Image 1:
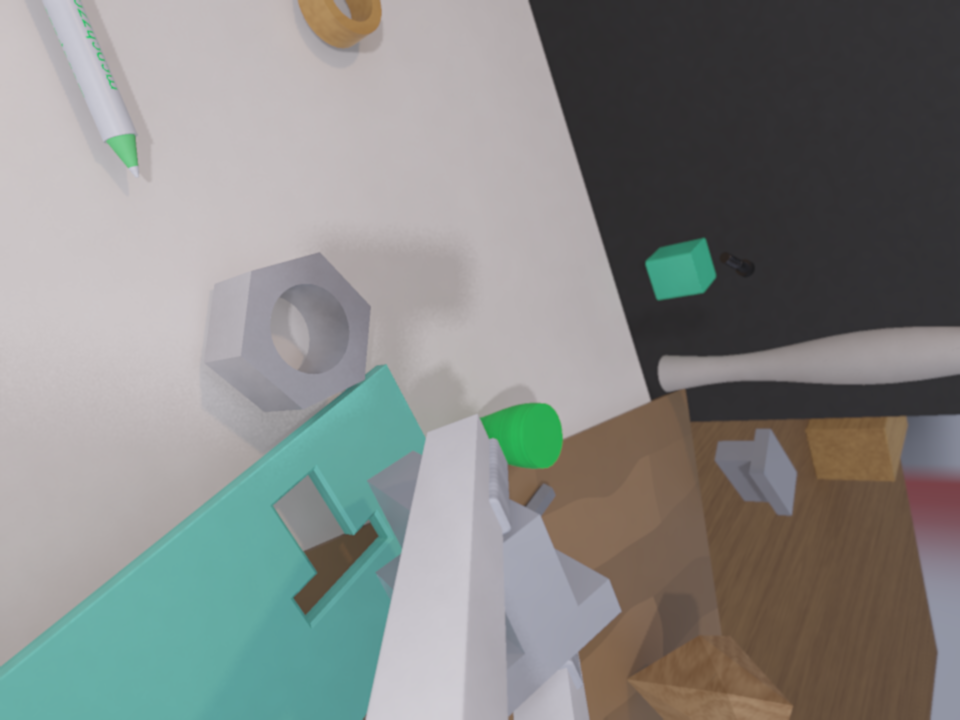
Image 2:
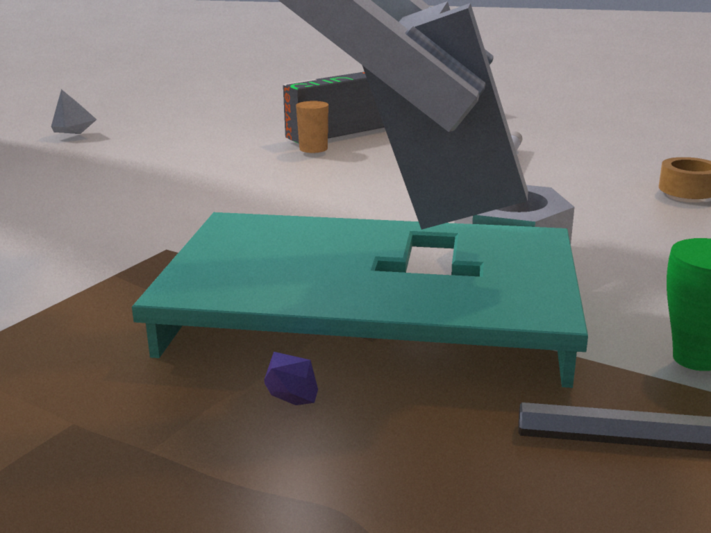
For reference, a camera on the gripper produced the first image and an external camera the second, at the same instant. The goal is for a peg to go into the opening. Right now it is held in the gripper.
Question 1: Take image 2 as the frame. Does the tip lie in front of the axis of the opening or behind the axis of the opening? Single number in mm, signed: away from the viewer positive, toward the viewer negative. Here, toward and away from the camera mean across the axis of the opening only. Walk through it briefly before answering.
Image 2: tip at x=477, y=196, opening at x=430, y=251
Image 1: tip at x=414, y=514, opening at x=325, y=534
Let g be the gap along the axis, d the offset away from image 2's camera, and s the offset to the right in image 2
s ≈ 14.0 mm
In image 2 it looks 17.5 mm out along the axis: 0.92 g + 0.39 d - 0.01 s = 17.5
In image 1 it looks 21.9 mm out along the axis: 0.58 g - 0.64 d + 0.51 s = 21.9
Solving: g = 20.9 mm, d = -4.1 mm
Final answer: -4.1
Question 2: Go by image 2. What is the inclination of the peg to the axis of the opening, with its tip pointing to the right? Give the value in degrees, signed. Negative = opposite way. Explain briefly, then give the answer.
Tip at x=477, y=196
50 mm back along its center line: x=425, y=40
If it were straight, that would be at x=485, y=30
The difference has a component of 59.5 px to the left
At about 3.5 px/mm, that's 59.5 / 3.5 = 17.0 mm
Its tail end leans asin(17.0 / 50) = 20° that way, so its tip points to the right
Final answer: 20
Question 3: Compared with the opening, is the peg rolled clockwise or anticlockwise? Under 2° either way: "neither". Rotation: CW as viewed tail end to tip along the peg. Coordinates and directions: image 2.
Clockwise
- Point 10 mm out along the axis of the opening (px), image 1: x=348, y=537
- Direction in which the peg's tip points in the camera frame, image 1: [-0.53, -0.10, 0.84]
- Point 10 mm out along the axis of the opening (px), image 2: x=431, y=223
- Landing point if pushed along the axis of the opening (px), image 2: x=473, y=258
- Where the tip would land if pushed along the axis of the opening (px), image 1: x=366, y=509
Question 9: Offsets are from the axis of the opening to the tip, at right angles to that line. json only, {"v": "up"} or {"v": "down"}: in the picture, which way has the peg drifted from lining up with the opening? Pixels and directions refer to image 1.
{"v": "up"}
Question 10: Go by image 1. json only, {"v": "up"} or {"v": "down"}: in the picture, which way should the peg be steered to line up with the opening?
{"v": "down"}
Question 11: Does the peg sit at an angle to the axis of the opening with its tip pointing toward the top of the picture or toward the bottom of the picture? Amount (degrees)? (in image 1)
Up, 15°
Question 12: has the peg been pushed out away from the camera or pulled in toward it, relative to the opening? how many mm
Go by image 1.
pushed out away from the camera, 12.2 mm
